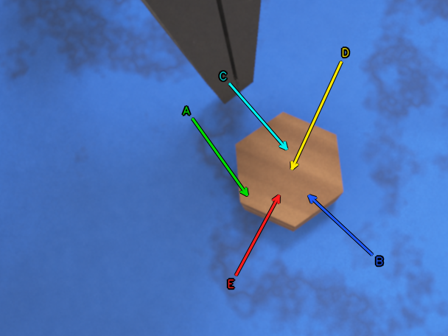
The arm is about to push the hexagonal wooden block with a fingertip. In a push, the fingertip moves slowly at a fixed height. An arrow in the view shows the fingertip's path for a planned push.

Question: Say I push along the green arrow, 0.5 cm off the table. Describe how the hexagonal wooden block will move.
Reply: It slides, and turns counterclockwise by about 30° (seen from above).

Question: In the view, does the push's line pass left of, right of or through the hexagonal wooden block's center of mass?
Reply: Left of it

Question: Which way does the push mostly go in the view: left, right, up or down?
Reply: down
